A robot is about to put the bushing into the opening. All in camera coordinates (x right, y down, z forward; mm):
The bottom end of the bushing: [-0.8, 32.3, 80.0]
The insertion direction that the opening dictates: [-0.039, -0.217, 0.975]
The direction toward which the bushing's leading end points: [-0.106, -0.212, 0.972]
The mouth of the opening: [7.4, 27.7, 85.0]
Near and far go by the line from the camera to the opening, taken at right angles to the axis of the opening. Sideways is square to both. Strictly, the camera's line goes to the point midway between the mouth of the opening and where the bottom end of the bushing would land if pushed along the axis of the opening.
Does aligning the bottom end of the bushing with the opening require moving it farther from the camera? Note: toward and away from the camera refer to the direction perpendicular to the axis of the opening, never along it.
No
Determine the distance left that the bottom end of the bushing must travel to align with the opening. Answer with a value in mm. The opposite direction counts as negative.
-9
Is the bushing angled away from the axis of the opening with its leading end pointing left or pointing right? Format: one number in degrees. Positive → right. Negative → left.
-4
